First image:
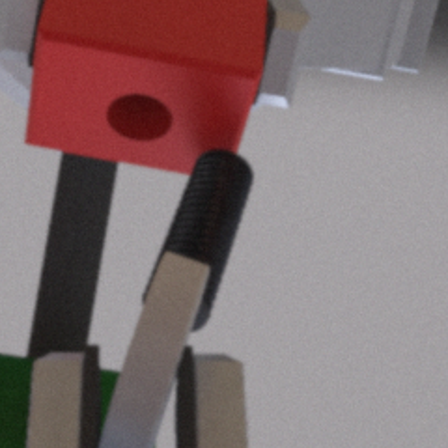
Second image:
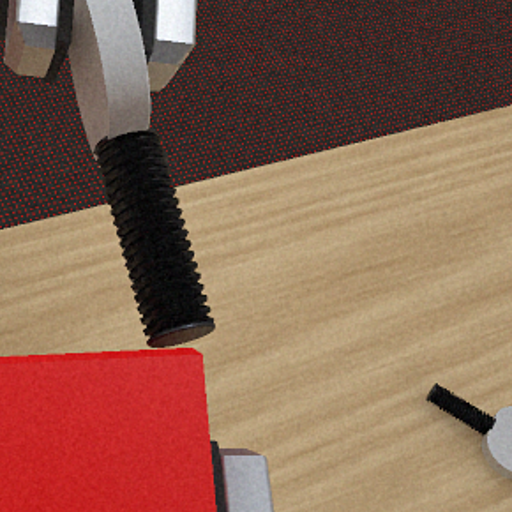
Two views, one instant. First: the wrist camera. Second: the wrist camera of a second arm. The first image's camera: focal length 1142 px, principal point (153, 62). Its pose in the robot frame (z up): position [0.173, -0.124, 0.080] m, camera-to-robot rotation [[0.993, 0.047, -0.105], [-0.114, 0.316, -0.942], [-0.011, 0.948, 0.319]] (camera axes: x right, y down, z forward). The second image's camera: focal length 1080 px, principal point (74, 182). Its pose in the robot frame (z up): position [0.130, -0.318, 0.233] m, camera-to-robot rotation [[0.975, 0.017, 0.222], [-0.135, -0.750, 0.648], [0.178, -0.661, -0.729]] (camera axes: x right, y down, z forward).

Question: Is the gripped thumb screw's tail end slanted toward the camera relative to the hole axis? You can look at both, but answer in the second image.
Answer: No
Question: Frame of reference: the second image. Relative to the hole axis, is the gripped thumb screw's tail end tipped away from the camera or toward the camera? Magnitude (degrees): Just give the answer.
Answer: 2° away
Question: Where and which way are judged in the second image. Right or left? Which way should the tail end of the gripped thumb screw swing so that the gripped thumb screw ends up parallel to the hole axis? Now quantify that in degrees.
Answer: 11° right
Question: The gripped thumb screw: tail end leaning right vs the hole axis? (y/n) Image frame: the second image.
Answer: No
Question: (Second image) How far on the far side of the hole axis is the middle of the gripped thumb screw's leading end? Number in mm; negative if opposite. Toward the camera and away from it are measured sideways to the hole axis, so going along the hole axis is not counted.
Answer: -3.8
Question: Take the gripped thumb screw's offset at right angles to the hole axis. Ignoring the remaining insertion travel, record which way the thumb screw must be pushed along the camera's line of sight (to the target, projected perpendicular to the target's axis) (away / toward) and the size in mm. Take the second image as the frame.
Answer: Away, 3.8 mm
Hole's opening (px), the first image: (139, 117)
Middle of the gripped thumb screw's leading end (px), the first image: (224, 170)
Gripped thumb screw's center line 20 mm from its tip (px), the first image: (183, 286)
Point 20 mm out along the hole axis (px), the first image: (118, 243)
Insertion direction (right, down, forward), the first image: [0.11, -0.67, 0.73]
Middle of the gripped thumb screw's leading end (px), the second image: (182, 337)
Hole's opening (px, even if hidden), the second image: (71, 365)
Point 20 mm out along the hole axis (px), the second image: (62, 193)
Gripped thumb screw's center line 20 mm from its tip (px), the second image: (134, 170)
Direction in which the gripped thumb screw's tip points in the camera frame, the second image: [0.24, 0.91, -0.34]
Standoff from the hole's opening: 1.7 mm
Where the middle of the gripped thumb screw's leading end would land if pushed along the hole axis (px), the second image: (183, 353)
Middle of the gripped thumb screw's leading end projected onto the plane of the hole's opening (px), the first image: (225, 160)
